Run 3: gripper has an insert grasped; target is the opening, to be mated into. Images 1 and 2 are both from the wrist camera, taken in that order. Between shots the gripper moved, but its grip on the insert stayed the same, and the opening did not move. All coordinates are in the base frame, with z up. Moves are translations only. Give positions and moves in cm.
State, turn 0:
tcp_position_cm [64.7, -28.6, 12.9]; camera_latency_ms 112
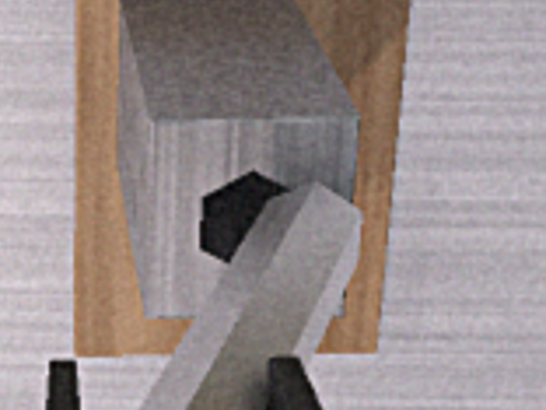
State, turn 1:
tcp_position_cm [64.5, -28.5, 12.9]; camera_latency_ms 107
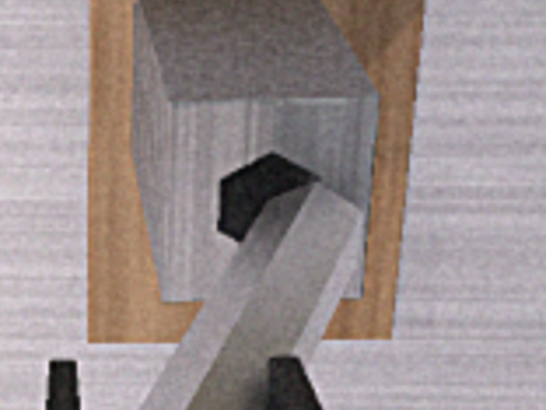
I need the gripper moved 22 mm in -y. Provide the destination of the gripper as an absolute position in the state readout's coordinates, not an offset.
[64.5, -30.7, 12.9]
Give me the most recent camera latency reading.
107 ms
